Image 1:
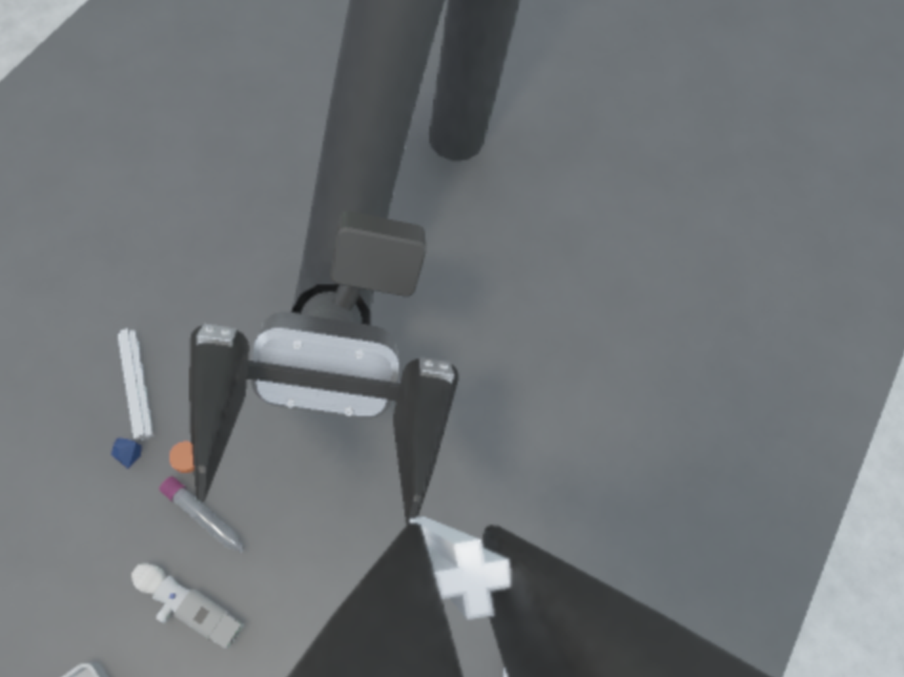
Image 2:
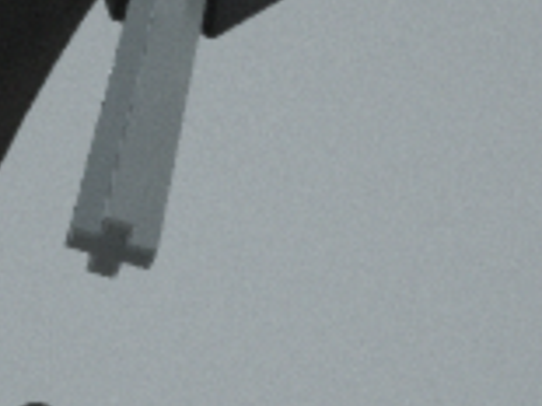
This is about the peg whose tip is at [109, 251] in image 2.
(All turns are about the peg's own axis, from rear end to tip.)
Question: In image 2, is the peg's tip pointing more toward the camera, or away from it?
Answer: toward
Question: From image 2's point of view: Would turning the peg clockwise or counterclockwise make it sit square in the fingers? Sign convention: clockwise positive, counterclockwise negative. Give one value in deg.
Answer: -10.7
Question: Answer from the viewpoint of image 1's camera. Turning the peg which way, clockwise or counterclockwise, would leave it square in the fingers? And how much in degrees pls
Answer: 10.7° clockwise
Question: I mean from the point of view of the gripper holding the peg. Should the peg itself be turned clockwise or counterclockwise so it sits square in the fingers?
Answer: clockwise
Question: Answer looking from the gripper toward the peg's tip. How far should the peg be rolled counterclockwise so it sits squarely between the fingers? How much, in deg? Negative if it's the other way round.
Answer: -10.7
